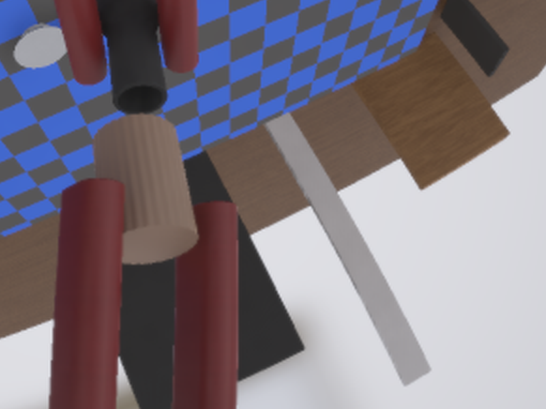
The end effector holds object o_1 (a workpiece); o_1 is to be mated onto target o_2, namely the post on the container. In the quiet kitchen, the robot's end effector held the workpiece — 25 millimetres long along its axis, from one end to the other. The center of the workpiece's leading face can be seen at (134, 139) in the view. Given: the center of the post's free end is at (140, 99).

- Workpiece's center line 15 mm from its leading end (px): (144, 201)
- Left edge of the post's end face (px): (113, 103)
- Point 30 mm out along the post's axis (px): (156, 223)
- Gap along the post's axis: 10.0 mm
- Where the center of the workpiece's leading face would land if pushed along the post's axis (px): (130, 102)
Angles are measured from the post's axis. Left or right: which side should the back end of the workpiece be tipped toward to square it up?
Left
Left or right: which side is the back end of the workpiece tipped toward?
Right
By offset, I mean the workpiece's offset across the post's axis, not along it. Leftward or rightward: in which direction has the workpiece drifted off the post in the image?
Leftward
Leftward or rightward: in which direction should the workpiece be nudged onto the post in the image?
Rightward
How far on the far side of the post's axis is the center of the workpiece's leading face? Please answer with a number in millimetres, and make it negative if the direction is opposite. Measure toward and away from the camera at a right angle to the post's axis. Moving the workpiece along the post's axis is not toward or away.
0.5
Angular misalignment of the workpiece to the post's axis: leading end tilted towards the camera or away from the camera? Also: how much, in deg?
2° away
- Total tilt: 3°
